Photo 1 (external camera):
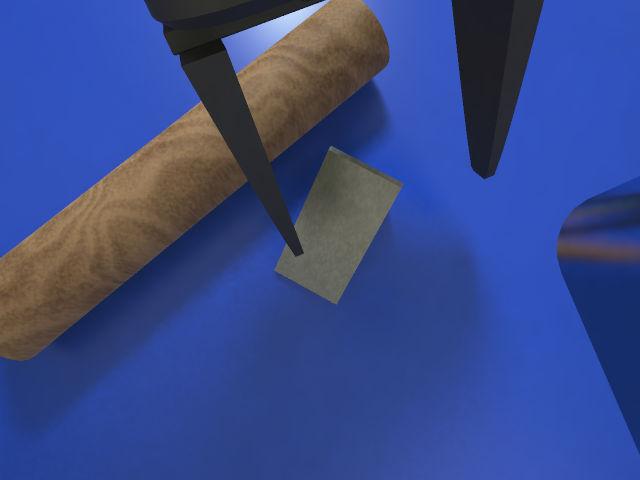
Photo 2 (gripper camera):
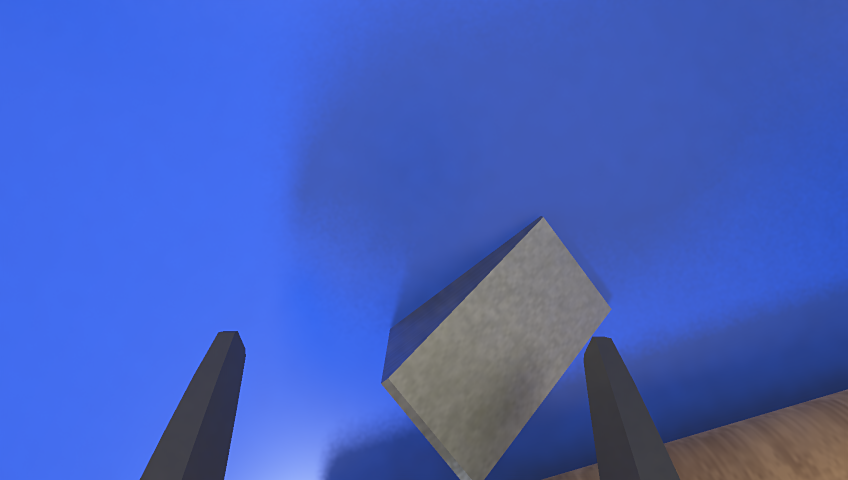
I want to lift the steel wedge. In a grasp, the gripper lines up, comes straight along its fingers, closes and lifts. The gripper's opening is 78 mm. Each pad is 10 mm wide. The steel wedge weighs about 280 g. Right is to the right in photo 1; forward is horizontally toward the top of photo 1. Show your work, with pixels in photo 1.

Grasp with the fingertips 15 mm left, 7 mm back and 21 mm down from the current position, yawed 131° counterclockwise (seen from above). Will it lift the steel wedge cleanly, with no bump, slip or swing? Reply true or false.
Open fingertips: (273, 197) and (430, 275)
Their height above the table: 10 mm
Way in: clear.
The fingers overlap it by 12 mm from their tips.
Width at the pads: 32 mm
Once gripped, the pads press on it head-on.
Weight: about 280 g
Center of mass: (341, 219)
The pads can hold that.
Answer: true
